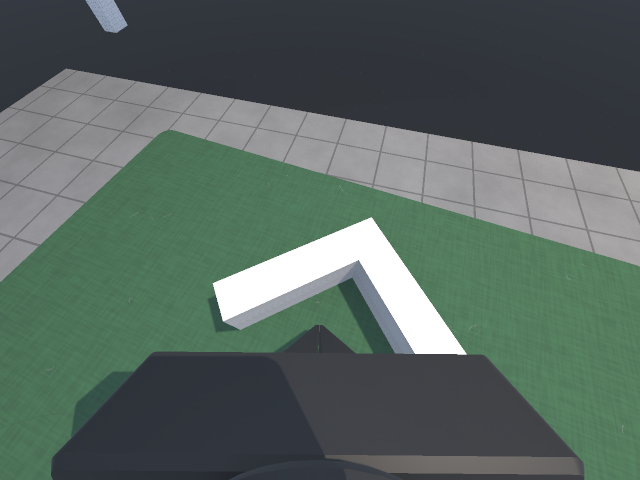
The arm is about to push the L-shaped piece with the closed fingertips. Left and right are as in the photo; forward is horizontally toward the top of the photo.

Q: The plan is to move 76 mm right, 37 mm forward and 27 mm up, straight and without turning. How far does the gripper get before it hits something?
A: About 34 mm

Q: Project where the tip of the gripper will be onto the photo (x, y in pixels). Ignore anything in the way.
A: (459, 246)
